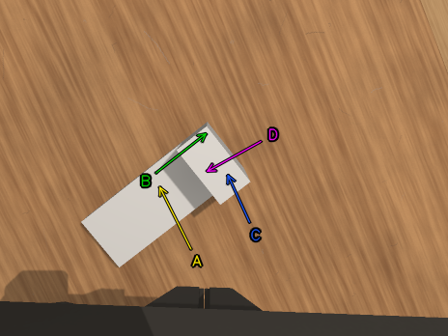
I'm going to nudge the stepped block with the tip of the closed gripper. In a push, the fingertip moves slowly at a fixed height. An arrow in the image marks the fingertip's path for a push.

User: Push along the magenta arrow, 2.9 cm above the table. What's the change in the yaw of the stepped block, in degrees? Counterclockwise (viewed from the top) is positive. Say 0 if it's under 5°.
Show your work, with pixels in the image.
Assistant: The push goes from (261, 141) to (207, 171).
In the image, it goes mostly left.
The center of mass is at (181, 182). Projected to the push's height, it's at (180, 186).
The push's line passes through the center of mass.
Pushing left, through the center of mass, slides it with almost no turn.
Answer: 0
